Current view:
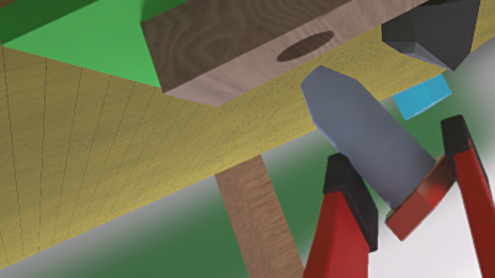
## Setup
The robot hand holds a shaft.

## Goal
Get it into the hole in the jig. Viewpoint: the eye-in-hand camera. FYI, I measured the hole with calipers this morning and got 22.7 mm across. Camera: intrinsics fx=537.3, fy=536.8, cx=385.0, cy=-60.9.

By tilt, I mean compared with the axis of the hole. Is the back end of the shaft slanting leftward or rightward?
It slants rightward.

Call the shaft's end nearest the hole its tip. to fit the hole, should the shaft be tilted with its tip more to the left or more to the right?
right

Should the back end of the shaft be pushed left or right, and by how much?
Left, 18.8°

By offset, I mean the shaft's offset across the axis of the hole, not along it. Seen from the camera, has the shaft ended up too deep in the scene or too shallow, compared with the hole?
Too shallow

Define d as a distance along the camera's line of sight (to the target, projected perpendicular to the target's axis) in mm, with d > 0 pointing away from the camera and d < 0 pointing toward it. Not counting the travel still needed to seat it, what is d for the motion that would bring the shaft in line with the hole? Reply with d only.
10.9

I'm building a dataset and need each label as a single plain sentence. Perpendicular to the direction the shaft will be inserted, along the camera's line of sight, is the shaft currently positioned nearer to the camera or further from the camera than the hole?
It is positioned nearer to the camera.

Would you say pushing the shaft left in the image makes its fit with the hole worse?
Yes

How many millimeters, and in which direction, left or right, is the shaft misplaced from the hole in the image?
2.4 mm, left

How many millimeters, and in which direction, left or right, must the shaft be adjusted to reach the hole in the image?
2.4 mm, right
